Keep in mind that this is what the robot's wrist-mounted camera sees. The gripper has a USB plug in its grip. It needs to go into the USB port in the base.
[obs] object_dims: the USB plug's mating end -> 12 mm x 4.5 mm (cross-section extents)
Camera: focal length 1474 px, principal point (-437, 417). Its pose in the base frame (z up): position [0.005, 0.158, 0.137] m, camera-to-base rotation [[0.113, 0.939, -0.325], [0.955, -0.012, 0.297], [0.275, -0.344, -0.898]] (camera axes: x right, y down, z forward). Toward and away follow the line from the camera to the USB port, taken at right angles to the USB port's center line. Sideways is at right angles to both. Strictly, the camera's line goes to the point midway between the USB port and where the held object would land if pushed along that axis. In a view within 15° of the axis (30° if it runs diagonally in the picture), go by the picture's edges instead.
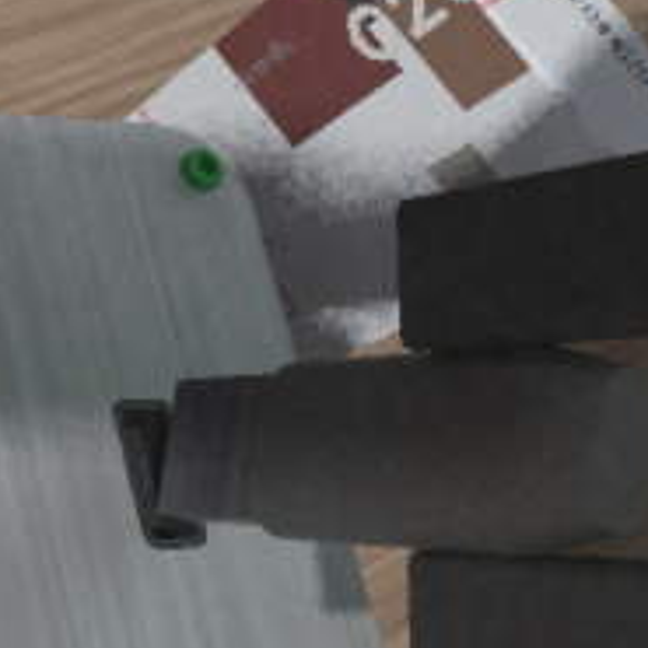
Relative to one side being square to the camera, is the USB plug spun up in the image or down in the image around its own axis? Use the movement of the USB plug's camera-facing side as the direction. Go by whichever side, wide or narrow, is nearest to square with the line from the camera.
up

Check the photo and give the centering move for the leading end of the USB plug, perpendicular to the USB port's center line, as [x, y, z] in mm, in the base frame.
[0.3, 1.2, 0.0]

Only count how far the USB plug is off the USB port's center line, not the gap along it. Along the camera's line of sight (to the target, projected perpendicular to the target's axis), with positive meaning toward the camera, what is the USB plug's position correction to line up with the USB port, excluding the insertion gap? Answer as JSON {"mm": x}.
{"mm": -1.0}

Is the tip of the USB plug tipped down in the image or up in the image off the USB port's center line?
up

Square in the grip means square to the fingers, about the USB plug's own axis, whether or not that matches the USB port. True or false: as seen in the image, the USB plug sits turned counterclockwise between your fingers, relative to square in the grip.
False

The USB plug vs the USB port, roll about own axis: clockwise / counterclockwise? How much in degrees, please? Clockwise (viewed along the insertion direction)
clockwise, 12 deg

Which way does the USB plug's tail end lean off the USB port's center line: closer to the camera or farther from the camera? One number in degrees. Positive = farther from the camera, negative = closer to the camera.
-8

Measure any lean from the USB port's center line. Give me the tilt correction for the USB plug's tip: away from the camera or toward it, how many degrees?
Toward the camera, 8°

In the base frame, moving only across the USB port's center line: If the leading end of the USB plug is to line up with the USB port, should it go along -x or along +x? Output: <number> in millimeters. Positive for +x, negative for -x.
0.3
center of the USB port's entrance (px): (159, 473)
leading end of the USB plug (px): (186, 450)
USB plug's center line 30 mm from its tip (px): (485, 450)
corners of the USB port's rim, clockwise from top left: (120, 409), (165, 409), (198, 537), (153, 539)
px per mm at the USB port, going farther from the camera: 8.5
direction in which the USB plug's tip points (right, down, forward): [-0.28, 0.02, 0.96]
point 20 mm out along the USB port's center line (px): (320, 394)
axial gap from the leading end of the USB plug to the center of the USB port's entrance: 5.4 mm
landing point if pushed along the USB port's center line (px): (147, 469)
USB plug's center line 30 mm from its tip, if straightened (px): (467, 311)
